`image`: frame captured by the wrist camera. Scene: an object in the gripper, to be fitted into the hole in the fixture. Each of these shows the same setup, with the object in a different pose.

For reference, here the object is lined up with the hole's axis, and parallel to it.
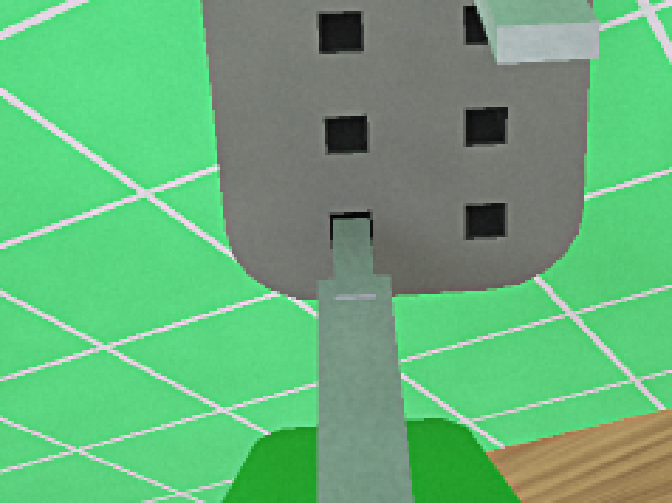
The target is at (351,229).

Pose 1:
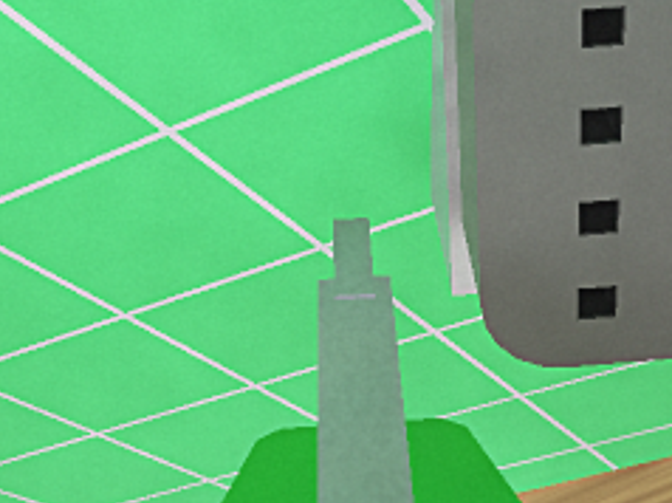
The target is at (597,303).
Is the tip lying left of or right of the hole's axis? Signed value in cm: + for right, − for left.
-2.6

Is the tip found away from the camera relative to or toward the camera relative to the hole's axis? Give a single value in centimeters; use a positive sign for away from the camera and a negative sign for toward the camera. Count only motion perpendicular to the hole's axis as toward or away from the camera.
-2.0
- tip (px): (351,232)
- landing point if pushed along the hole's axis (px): (350,215)
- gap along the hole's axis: 0.3 cm

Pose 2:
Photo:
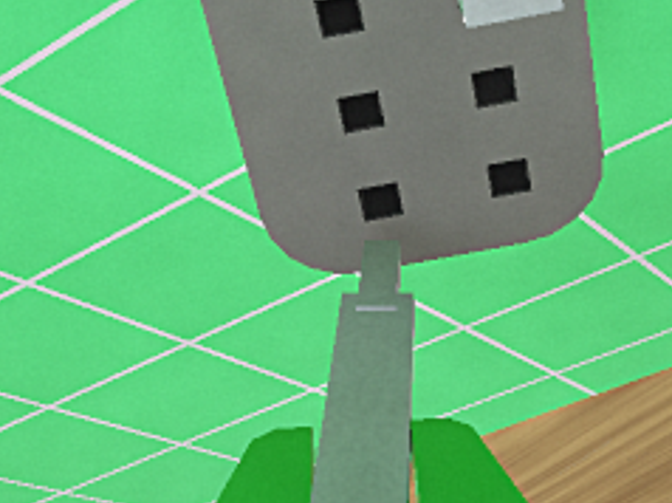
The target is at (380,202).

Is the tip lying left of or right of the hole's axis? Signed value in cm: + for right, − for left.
0.0

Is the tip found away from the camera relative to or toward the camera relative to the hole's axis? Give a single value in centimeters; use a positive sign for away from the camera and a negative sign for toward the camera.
0.4
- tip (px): (382,255)
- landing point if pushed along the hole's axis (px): (380,227)
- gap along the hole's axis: 0.5 cm

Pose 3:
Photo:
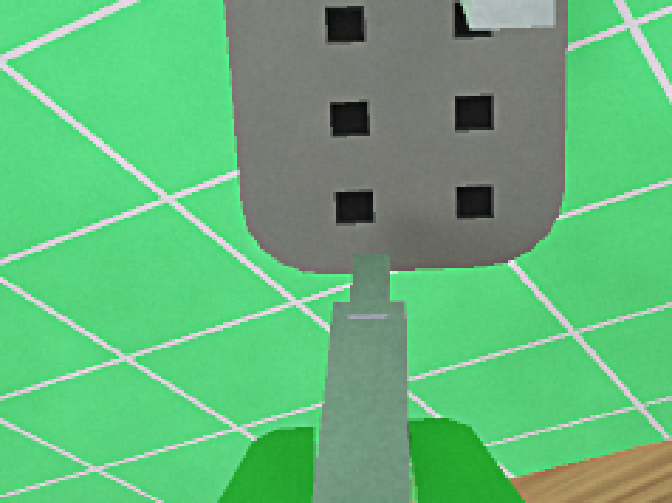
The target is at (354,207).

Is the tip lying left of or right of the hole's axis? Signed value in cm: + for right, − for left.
0.2

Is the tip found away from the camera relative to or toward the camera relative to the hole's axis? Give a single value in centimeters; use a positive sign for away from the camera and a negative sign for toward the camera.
0.0
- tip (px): (371,269)
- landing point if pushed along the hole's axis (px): (368,207)
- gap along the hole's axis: 1.2 cm

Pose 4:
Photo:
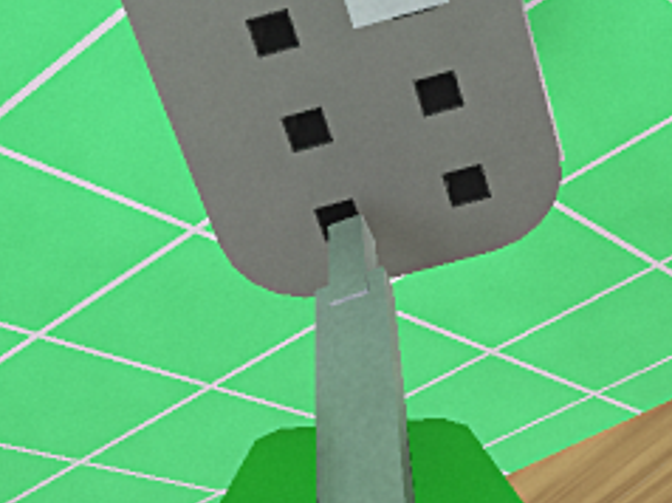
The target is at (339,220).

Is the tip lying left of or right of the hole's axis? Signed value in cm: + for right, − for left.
0.1

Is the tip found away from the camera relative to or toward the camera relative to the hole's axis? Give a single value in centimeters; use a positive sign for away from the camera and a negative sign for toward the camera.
0.0
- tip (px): (351,232)
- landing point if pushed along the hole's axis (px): (351,217)
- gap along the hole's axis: 0.3 cm

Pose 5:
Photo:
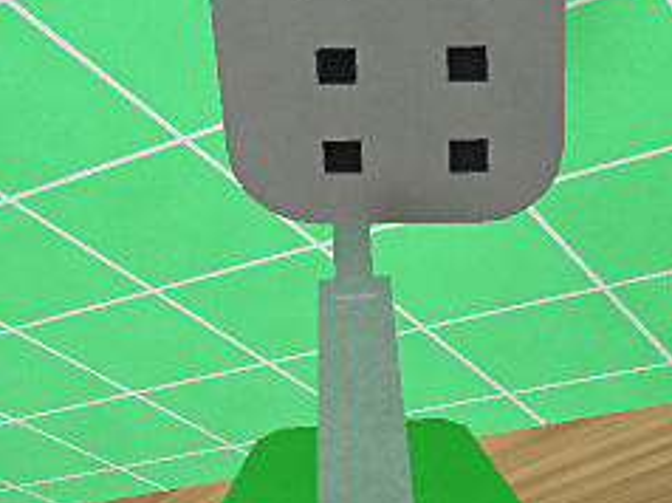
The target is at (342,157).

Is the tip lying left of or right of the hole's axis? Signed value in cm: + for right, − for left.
0.2

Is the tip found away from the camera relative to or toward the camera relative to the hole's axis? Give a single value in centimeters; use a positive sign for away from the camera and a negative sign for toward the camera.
0.3
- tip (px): (351,232)
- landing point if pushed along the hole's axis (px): (357,179)
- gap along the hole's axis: 1.0 cm

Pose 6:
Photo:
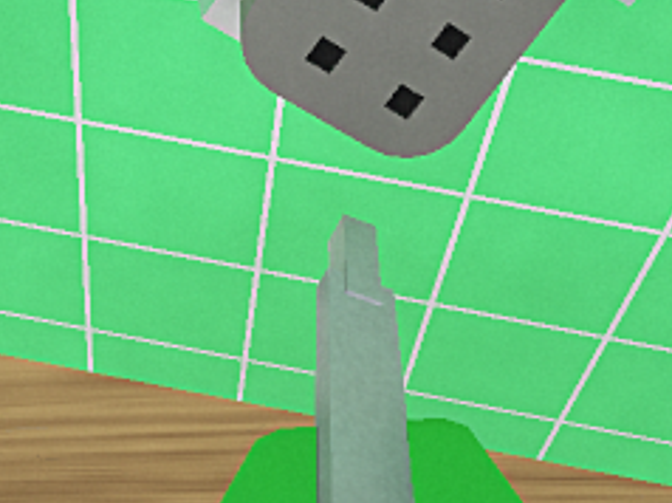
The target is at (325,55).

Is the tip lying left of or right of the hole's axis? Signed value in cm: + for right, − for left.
-0.1

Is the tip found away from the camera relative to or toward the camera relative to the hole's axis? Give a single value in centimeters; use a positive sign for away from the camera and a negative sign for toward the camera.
0.1
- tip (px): (351,232)
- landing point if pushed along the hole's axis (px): (321,61)
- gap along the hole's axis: 4.2 cm

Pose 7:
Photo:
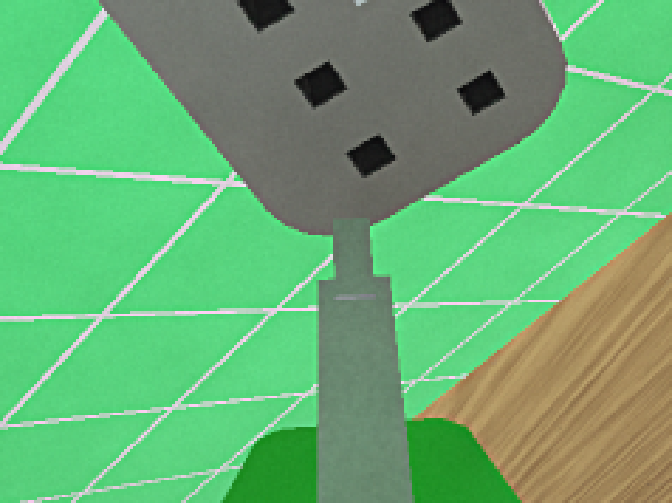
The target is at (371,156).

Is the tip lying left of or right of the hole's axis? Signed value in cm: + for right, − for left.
-0.5

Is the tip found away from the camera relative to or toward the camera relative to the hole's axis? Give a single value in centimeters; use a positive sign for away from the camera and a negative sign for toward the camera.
0.2
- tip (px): (351,232)
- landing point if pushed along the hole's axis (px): (338,182)
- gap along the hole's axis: 0.8 cm
